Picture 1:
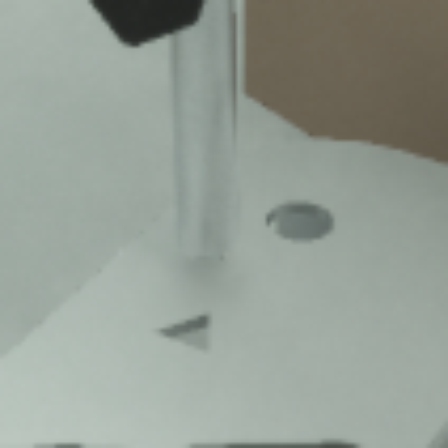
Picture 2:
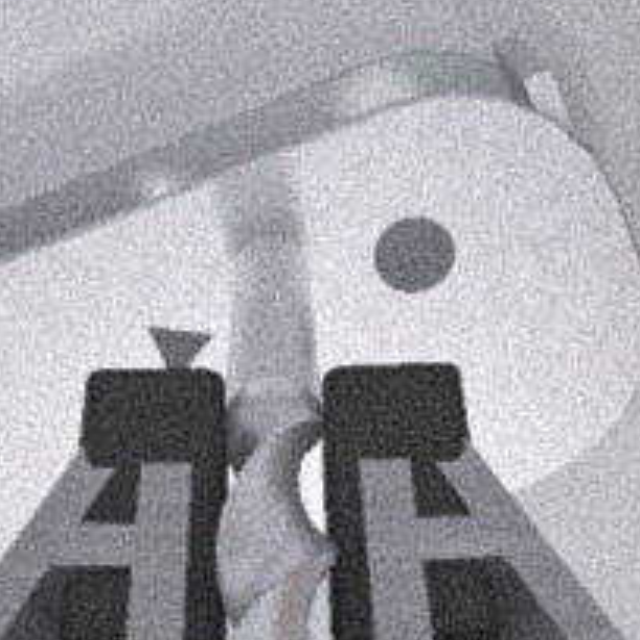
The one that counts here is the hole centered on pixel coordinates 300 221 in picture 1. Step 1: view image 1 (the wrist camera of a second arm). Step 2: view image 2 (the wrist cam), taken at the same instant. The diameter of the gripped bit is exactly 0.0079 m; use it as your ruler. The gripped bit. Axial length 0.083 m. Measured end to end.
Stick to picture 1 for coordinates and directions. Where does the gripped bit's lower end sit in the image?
x=207, y=245

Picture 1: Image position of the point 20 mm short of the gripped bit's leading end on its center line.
x=204, y=101

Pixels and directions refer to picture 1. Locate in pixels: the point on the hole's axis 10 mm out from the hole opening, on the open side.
x=302, y=153

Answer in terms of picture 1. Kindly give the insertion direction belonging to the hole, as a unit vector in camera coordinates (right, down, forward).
[0.00, 0.92, 0.40]

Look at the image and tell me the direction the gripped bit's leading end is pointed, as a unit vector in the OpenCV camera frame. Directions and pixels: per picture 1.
[0.03, 0.92, 0.39]

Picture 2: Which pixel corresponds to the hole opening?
x=414, y=255

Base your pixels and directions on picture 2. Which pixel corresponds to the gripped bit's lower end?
x=271, y=270

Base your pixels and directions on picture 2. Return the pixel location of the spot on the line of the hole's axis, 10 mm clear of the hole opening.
x=426, y=289

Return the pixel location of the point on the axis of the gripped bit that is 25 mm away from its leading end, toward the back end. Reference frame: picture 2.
x=273, y=365

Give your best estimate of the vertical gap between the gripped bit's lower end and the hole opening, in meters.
0.0025 m

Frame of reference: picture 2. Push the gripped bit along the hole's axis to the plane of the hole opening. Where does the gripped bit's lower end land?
x=270, y=261

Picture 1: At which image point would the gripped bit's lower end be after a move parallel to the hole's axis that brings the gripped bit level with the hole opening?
x=207, y=263

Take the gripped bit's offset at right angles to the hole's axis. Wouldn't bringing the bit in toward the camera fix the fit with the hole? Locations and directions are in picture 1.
No

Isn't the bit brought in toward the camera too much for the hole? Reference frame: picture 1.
Yes

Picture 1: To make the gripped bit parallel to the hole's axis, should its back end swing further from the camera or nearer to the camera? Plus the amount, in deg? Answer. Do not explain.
Nearer, 1°

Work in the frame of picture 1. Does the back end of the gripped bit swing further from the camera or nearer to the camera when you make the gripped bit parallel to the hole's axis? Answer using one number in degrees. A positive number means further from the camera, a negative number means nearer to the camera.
-1

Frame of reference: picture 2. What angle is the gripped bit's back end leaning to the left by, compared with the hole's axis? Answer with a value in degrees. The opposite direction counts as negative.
1
